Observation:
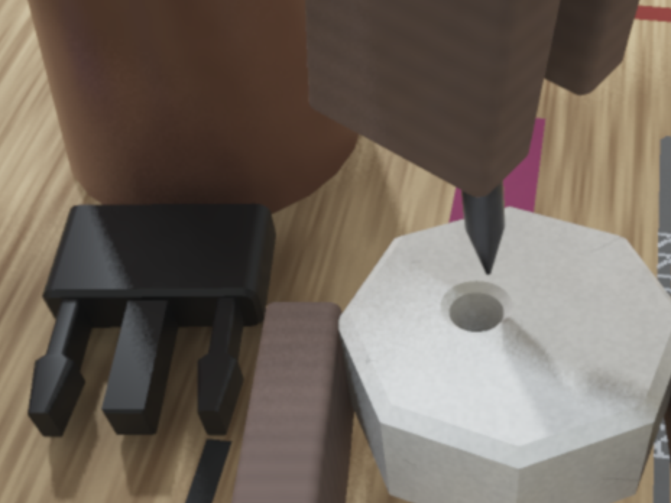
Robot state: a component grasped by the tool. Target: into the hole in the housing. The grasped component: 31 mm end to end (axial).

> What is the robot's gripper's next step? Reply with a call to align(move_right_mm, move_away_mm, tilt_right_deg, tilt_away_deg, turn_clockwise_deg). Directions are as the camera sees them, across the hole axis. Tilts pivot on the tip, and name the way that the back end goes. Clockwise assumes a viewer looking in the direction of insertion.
align(-1.3, -2.5, 4, -4, 0)
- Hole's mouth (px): (476, 306)
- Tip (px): (488, 273)
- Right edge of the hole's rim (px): (504, 306)
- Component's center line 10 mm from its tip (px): (483, 202)
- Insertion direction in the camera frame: [0.00, 0.62, 0.78]
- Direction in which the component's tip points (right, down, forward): [0.07, 0.67, 0.74]
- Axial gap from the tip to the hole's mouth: 0.29 cm
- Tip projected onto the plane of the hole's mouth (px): (488, 291)
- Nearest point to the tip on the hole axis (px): (476, 288)
